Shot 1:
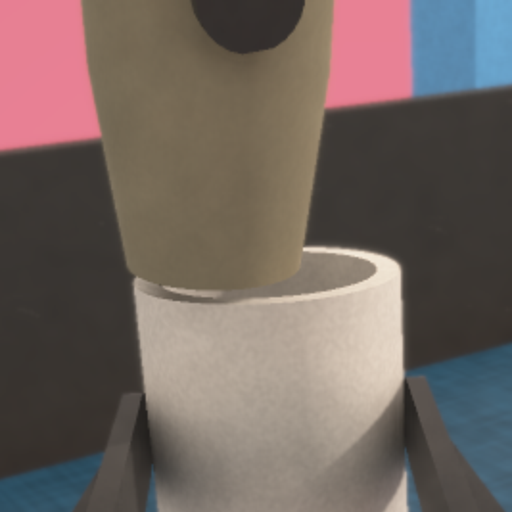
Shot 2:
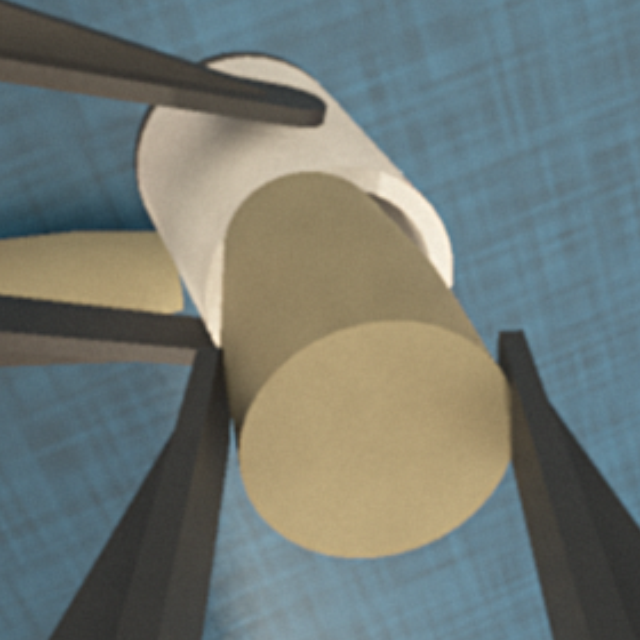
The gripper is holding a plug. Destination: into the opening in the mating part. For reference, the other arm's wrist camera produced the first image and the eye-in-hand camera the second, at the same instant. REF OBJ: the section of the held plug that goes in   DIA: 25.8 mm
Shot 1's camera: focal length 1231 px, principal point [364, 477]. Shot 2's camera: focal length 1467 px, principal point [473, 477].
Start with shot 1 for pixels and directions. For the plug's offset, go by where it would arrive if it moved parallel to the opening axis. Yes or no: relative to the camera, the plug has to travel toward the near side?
No

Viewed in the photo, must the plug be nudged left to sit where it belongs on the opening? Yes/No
No

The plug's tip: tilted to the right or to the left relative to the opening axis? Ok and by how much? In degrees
left, 4°

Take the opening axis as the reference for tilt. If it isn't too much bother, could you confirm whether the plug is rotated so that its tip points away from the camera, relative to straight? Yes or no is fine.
Yes

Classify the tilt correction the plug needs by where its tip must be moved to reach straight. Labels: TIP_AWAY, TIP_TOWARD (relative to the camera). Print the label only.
TIP_TOWARD
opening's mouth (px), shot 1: [267, 273]
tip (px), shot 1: [214, 263]
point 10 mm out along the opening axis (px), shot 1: [262, 188]
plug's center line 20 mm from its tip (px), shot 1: [210, 82]
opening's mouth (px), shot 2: [332, 288]
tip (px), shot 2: [306, 248]
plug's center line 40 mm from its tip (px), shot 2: [374, 428]
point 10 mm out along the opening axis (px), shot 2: [356, 323]
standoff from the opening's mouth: 3 mm
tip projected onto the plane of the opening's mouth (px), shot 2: [300, 240]
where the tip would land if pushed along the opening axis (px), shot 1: [216, 285]

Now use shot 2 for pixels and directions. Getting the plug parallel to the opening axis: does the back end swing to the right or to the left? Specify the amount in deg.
right, 6°
